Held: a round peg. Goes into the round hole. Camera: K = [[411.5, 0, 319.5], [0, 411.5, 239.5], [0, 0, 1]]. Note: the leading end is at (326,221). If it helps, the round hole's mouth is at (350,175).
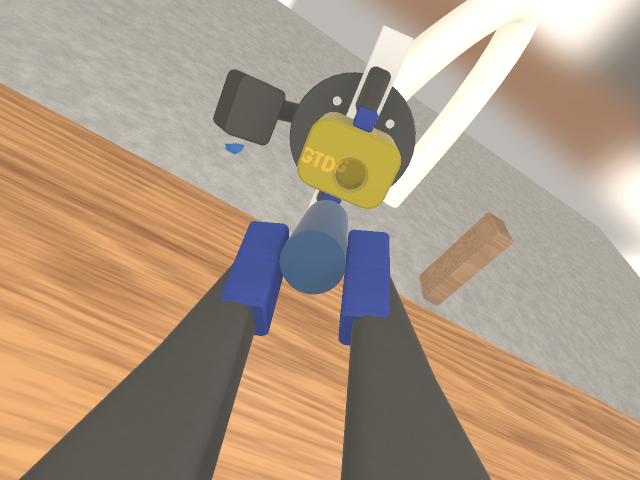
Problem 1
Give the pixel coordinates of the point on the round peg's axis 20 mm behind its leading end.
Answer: (320,238)
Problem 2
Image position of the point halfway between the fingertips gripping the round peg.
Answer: (318,241)
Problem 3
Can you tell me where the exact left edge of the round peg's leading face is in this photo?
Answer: (304,221)
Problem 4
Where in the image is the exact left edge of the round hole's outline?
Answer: (335,175)
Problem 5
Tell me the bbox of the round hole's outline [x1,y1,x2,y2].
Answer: [335, 160, 365, 190]
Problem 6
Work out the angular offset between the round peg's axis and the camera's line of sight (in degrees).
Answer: 12
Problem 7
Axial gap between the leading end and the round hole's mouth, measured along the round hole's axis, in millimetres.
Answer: Unclear when looking along the axis: probably 51 to 70 mm. A side view would settle it.
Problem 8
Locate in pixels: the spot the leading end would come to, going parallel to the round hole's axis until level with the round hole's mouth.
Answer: (338,173)
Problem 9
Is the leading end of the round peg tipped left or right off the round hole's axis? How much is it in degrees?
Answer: 1 degree left
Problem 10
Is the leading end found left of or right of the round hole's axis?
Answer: Left
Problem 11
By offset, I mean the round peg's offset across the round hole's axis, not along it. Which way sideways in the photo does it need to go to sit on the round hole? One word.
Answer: right
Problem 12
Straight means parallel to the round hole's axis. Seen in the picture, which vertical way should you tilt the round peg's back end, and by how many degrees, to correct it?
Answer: Down, 8°
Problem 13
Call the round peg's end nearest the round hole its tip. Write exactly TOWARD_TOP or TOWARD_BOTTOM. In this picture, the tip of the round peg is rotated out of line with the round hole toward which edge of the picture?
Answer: TOWARD_BOTTOM
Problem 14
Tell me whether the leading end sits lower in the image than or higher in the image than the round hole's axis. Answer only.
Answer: Higher
